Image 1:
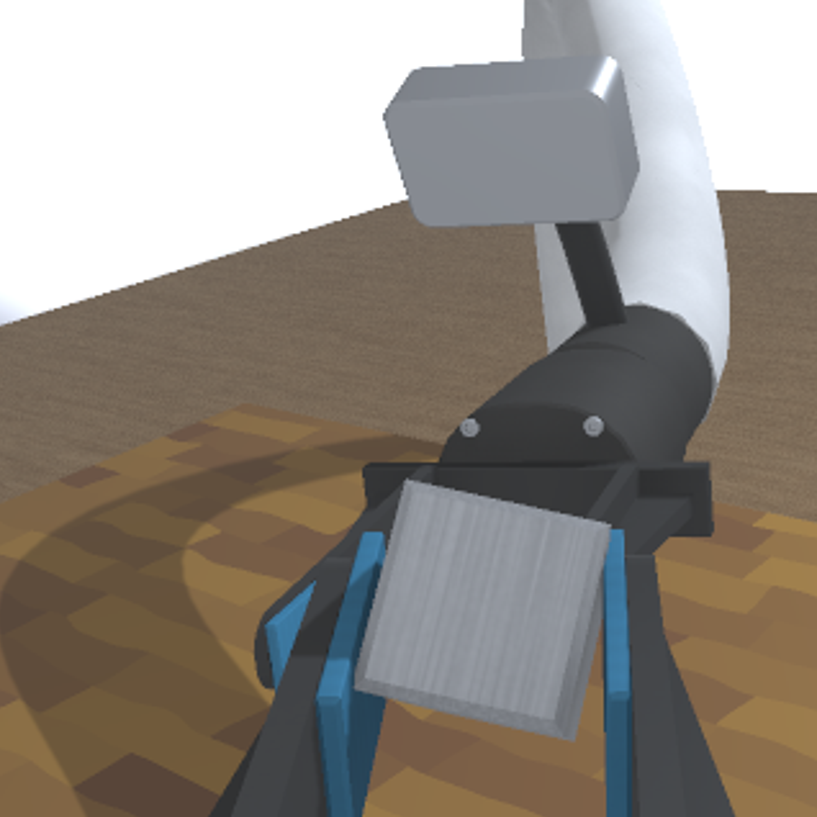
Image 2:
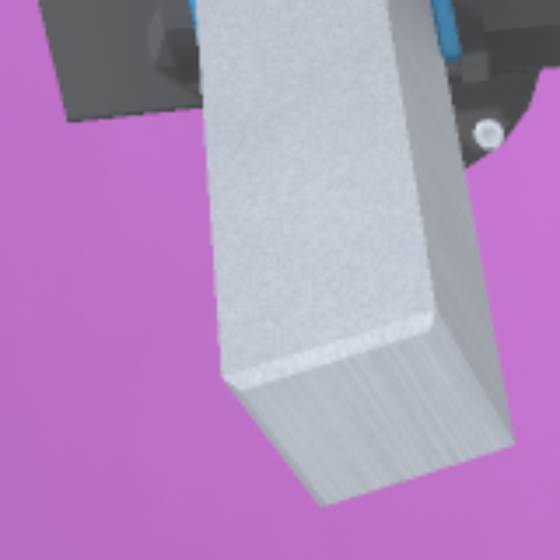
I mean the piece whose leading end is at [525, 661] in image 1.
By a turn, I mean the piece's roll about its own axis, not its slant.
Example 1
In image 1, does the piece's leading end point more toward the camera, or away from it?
Away
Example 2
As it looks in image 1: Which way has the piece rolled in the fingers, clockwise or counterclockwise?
Clockwise
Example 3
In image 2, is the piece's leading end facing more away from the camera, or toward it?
Toward
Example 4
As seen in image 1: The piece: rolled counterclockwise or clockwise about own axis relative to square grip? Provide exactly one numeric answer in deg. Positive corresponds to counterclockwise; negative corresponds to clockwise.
-13
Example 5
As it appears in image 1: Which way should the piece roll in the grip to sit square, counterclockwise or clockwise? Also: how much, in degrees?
13° counterclockwise
